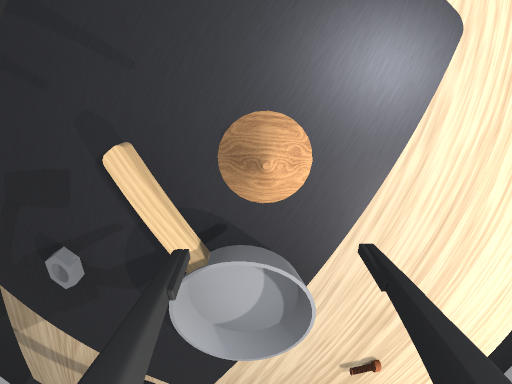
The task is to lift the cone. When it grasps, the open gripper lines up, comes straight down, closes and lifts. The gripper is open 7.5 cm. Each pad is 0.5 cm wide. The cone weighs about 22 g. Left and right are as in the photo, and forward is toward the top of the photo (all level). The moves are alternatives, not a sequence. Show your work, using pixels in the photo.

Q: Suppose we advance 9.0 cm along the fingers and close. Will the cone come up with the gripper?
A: Open fingertips: (216, 187) and (315, 185)
Their height above the table: 1.4 cm
Way in: clear.
The fingers overlap it by 0.1 cm from their tips.
They meet a corner or a slope.
That's too steep for friction to hold.
Answer: No

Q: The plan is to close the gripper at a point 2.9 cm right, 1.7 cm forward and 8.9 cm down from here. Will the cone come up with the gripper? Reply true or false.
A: Open fingertips: (254, 166) and (353, 165)
Their height above the table: 1.5 cm
Way in: a finger hits the cone at (254, 165).
Answer: false

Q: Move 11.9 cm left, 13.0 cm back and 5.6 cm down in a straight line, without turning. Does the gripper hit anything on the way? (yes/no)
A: Path of the gripper's tip: (275, 252) to (137, 331)
Height above the table: 10.4 cm to 4.8 cm
Nothing is in the way.
Answer: no
